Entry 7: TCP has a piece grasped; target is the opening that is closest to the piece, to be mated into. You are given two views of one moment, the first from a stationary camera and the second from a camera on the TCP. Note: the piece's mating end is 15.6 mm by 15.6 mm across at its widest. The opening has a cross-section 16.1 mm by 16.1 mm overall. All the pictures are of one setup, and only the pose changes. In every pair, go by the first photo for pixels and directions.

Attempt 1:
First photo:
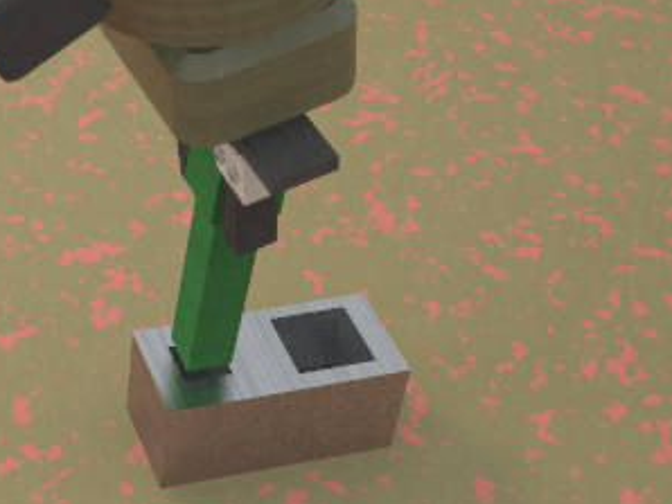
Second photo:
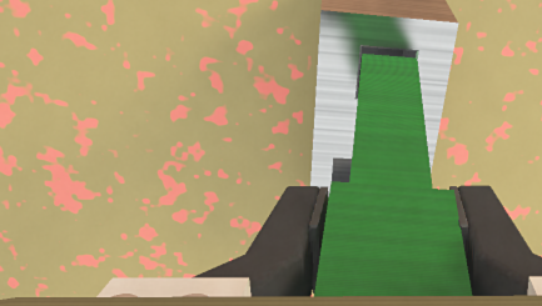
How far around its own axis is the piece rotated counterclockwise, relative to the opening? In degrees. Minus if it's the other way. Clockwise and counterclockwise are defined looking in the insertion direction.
2
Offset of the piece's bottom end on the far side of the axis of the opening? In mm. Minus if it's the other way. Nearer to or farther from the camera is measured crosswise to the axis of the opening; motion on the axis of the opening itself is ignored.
0.0
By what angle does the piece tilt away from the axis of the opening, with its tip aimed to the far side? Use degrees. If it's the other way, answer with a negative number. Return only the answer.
3

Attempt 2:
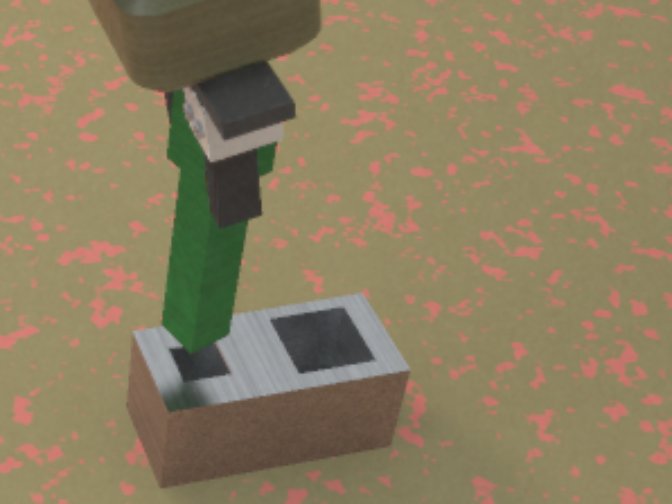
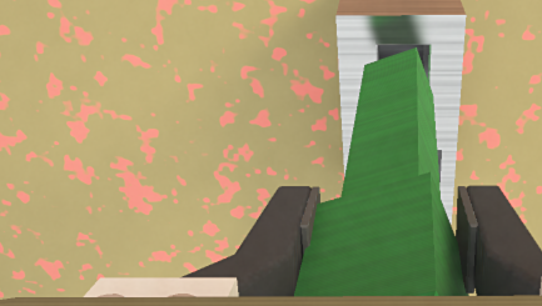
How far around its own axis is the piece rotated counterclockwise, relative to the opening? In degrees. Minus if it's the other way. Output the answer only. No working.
20
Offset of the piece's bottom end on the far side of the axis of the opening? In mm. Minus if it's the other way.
-2.9
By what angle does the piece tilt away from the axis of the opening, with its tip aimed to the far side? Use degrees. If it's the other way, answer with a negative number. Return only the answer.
2
